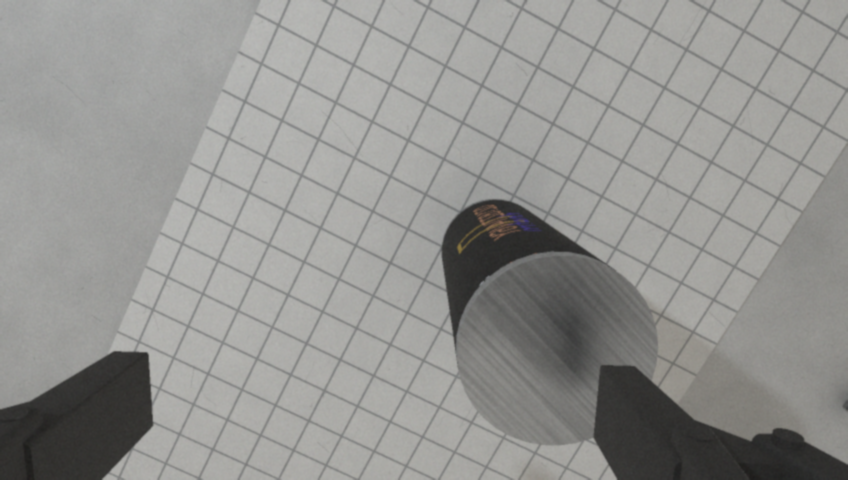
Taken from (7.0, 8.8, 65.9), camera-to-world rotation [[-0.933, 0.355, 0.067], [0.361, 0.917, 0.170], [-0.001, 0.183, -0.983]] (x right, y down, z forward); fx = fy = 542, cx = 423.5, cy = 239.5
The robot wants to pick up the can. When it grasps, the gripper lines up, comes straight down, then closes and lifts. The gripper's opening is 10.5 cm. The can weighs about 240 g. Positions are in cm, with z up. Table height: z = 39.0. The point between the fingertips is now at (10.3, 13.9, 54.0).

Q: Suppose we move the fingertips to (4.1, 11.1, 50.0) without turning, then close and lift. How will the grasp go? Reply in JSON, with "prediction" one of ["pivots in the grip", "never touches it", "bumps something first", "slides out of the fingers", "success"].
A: {"prediction": "never touches it"}

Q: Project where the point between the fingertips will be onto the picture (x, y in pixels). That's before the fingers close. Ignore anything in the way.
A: (548, 177)

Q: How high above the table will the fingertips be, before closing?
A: 11.0 cm

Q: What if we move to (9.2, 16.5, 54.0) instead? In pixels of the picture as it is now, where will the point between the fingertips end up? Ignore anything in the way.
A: (455, 473)

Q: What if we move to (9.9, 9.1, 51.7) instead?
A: (327, 192)
